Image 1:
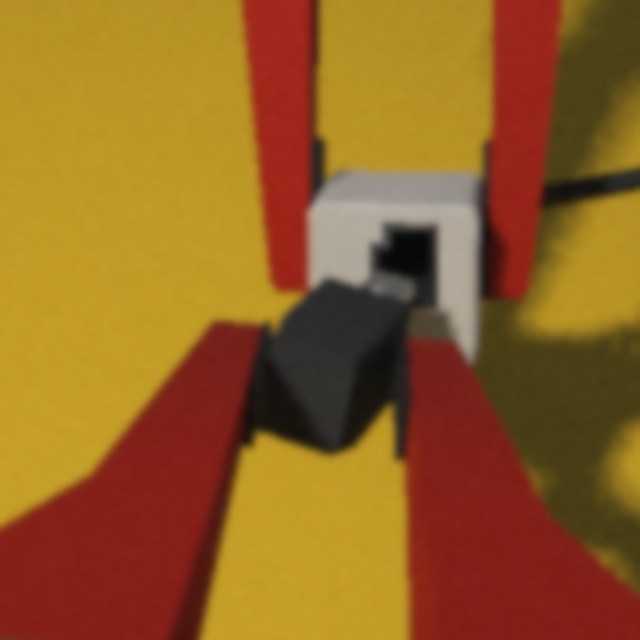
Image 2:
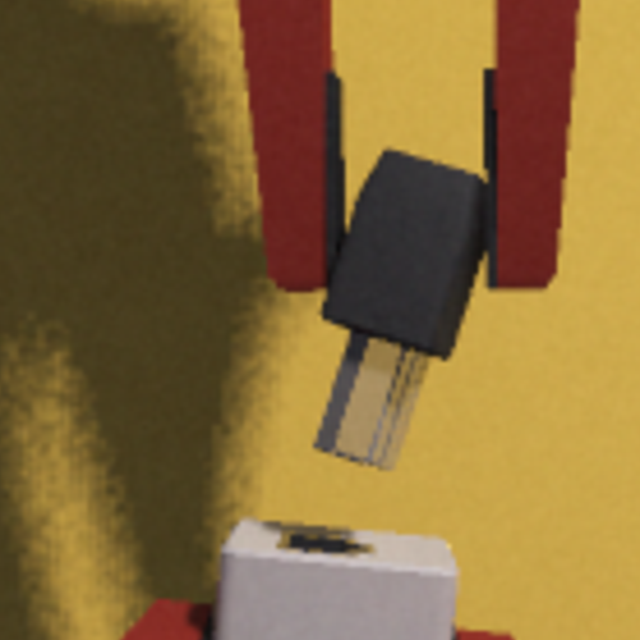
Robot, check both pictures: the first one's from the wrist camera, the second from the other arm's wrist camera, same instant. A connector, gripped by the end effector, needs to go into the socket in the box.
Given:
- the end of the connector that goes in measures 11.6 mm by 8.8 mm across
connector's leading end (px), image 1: x=388, y=309
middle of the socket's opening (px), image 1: x=410, y=265
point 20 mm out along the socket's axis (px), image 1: x=400, y=302
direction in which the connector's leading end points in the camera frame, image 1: [0.36, -0.21, 0.91]
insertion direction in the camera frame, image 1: [0.15, -0.20, 0.97]
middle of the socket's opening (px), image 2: x=317, y=544
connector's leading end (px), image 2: x=348, y=456
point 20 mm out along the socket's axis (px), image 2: x=334, y=380
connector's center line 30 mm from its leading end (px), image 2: x=423, y=225
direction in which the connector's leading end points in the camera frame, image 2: [-0.30, 0.95, 0.04]
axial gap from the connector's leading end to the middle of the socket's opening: 11 mm
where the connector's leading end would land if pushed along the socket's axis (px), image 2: x=340, y=541
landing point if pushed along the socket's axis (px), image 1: x=394, y=289
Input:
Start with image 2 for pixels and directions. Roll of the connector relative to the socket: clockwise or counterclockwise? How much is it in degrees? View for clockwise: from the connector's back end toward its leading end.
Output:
clockwise, 12.1 degrees
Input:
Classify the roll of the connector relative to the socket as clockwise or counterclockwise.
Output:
clockwise
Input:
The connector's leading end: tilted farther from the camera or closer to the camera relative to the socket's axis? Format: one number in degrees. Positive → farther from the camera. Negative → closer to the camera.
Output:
-1.4
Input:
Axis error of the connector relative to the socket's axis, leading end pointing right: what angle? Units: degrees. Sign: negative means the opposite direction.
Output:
-12.2
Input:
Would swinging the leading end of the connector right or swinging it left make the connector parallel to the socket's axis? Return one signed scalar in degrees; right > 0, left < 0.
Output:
12.2
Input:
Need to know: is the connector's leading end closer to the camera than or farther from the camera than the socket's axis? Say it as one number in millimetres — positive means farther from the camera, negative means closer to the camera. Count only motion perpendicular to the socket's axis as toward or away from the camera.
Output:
4
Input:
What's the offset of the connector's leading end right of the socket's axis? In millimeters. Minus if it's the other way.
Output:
3
